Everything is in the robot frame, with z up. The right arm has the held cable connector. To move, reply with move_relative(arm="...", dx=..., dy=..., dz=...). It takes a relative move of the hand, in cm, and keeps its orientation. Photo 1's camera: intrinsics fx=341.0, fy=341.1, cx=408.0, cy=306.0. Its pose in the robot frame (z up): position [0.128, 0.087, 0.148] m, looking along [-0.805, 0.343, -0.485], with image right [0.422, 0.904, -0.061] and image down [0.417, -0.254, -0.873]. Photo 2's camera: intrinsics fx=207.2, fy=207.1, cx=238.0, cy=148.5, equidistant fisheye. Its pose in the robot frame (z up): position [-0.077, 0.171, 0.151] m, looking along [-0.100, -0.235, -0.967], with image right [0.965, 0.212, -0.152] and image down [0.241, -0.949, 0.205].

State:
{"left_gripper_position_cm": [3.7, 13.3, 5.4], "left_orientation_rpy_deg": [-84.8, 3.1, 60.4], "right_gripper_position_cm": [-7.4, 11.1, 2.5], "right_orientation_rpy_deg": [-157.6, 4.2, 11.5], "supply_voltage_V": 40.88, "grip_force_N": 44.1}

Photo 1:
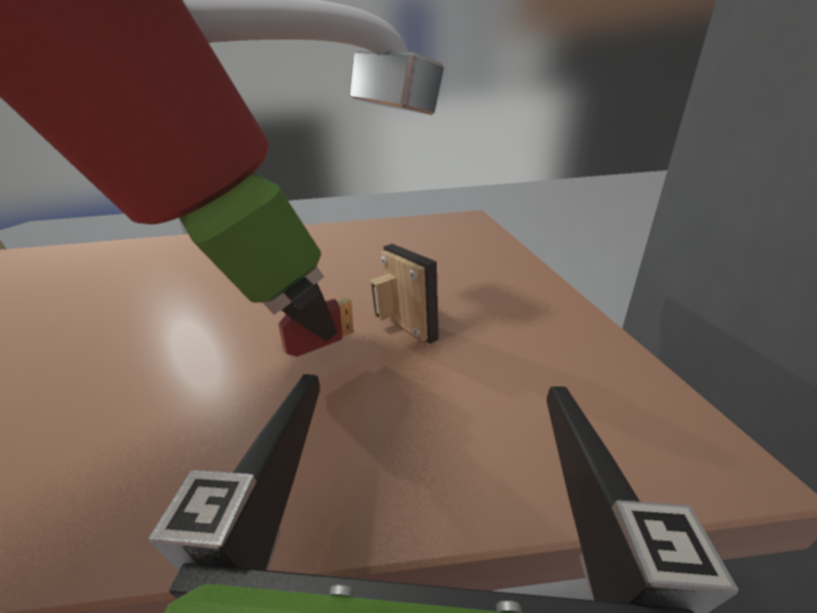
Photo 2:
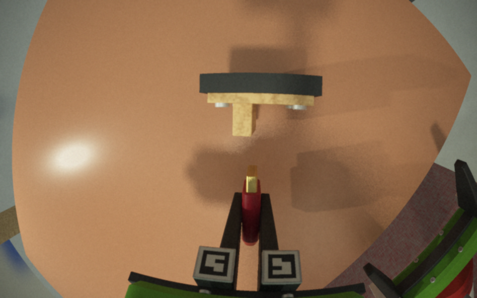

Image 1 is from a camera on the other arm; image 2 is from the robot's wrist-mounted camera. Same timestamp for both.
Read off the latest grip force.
44.1 N
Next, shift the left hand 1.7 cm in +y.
move_relative(arm="left", dx=0.0, dy=1.7, dz=0.0)
